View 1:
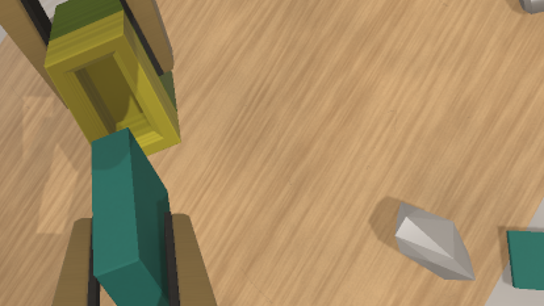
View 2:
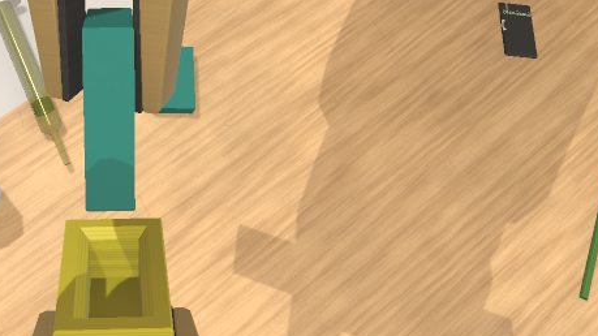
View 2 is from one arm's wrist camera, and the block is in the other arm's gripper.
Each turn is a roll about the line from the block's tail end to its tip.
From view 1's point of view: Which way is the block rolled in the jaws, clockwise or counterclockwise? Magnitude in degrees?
Counterclockwise, 23°

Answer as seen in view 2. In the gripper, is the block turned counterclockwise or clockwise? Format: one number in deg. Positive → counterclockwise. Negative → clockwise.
23

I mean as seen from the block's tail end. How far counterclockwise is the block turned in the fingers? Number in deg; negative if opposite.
23

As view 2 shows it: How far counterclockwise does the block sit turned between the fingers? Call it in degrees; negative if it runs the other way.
23
